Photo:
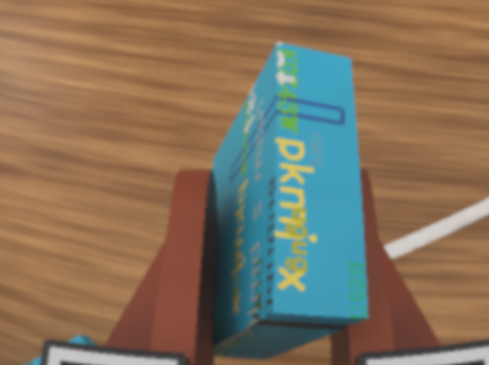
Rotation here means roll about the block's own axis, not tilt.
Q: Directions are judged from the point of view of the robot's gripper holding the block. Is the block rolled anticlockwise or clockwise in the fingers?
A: Clockwise

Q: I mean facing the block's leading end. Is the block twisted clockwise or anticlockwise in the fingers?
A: Anticlockwise

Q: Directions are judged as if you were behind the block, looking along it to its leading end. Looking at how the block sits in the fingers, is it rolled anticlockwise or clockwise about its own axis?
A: Clockwise
